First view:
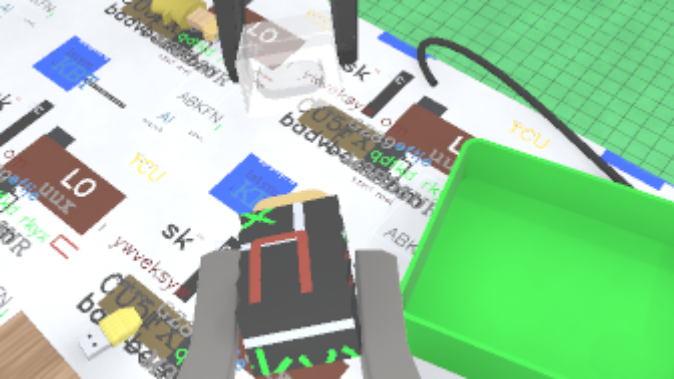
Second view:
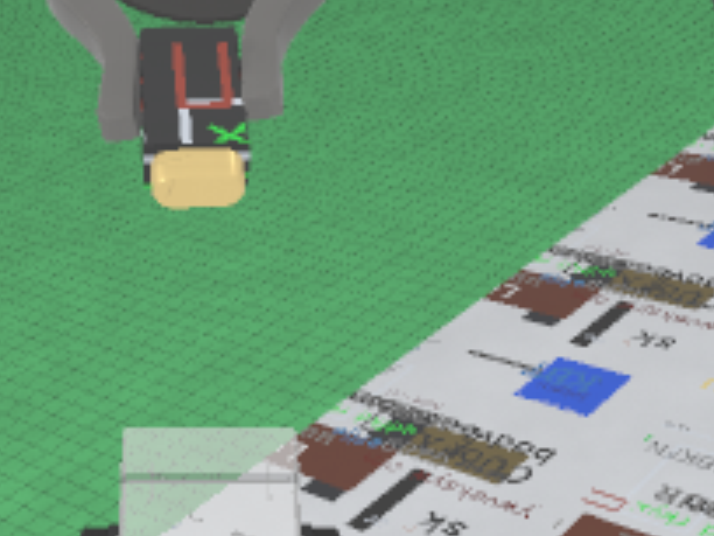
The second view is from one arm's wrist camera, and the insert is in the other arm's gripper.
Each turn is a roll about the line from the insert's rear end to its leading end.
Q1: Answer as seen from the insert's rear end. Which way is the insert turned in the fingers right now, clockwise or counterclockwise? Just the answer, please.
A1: Counterclockwise

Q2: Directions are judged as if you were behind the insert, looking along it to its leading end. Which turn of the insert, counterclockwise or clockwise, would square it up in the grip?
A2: Clockwise

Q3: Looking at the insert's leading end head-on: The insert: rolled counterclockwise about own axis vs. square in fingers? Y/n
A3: No

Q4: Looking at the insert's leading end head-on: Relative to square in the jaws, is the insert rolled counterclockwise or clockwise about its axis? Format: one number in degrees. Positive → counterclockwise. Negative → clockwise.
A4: -12.0
